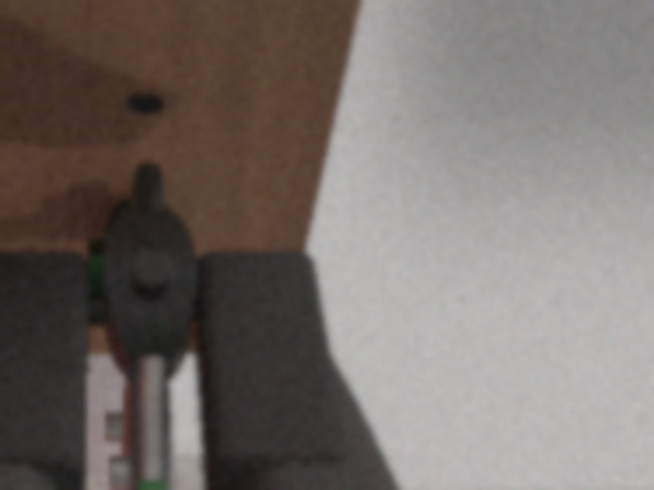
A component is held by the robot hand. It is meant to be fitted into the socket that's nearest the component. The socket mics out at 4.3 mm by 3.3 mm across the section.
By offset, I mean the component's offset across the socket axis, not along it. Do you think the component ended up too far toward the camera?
Yes
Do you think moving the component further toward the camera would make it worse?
Yes
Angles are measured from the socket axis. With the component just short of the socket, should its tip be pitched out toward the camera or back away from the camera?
Out toward the camera
